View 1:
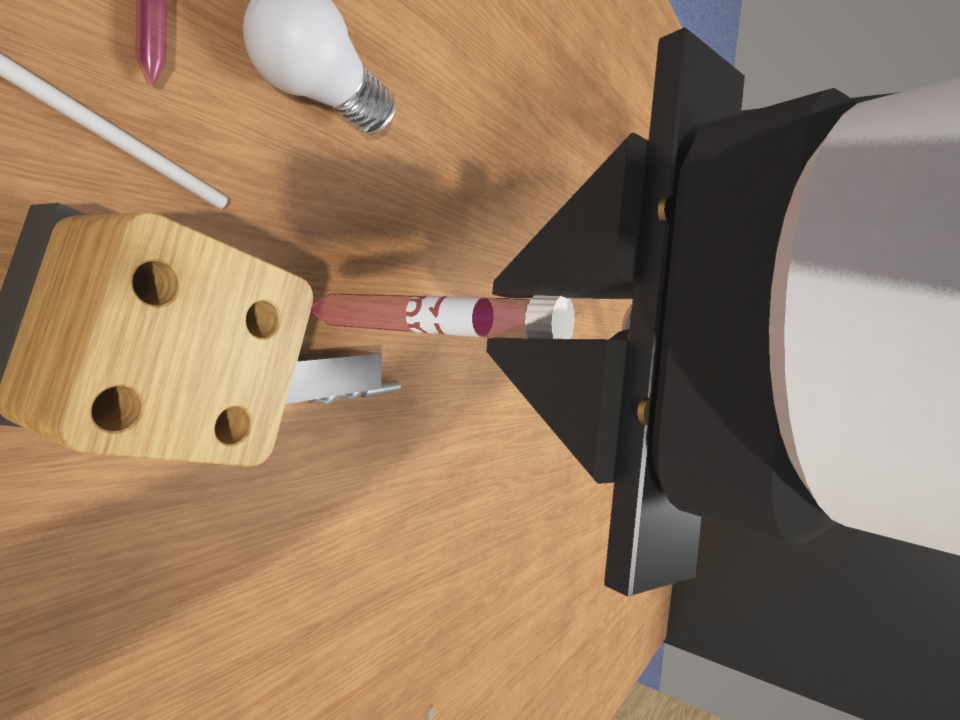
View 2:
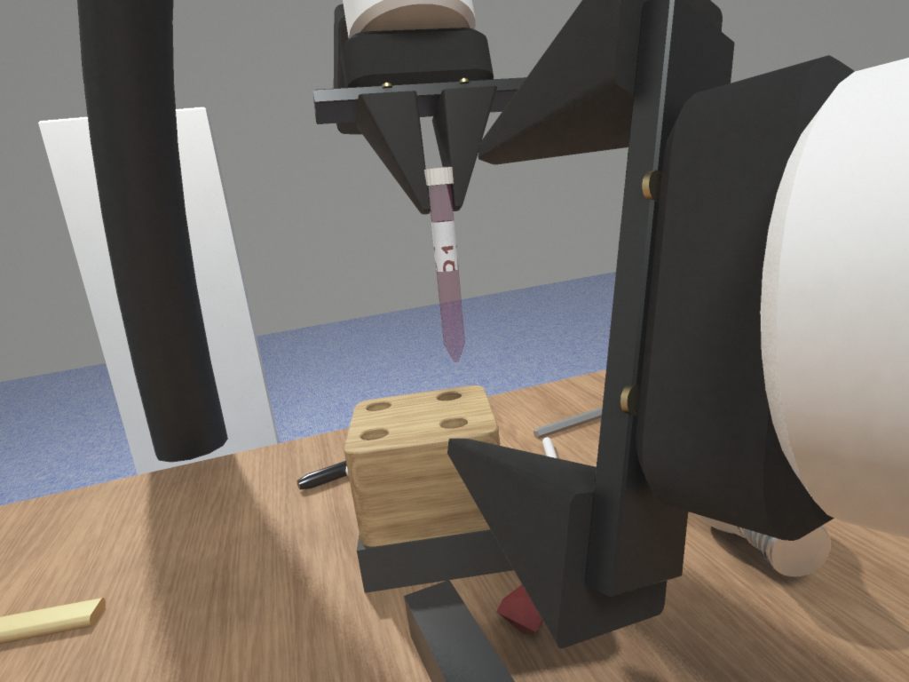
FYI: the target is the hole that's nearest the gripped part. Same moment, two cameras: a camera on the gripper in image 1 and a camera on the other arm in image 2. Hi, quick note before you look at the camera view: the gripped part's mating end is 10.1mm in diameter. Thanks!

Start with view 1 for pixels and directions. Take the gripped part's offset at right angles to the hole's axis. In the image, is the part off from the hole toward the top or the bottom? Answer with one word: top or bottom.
top
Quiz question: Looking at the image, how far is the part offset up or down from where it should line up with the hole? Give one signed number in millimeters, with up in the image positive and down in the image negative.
+5.5 mm
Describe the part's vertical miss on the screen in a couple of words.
Too far up
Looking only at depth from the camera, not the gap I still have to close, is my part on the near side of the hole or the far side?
It's on the near side.
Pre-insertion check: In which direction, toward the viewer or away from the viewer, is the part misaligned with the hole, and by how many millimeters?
Toward the viewer, 2.7 mm
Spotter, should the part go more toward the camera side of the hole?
No
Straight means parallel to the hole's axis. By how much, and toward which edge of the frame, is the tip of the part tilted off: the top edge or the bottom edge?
1.8° toward the bottom edge
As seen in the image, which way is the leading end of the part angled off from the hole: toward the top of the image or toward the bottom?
bottom
